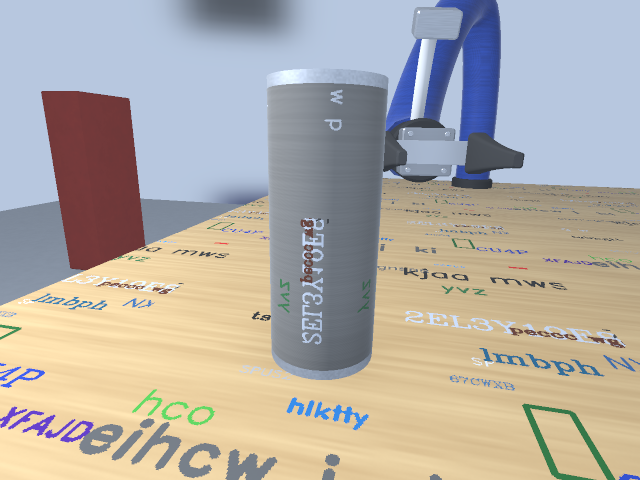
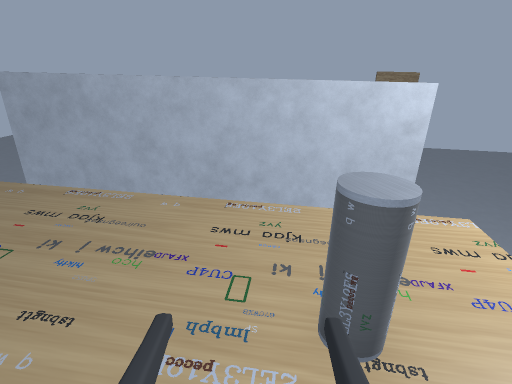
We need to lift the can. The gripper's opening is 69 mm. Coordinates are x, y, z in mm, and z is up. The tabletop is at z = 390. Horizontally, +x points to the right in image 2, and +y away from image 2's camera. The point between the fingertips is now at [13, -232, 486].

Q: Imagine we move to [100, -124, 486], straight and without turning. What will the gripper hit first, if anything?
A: The can

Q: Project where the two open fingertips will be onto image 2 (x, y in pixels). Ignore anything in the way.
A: [318, 216] and [405, 218]

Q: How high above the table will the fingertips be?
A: 96 mm
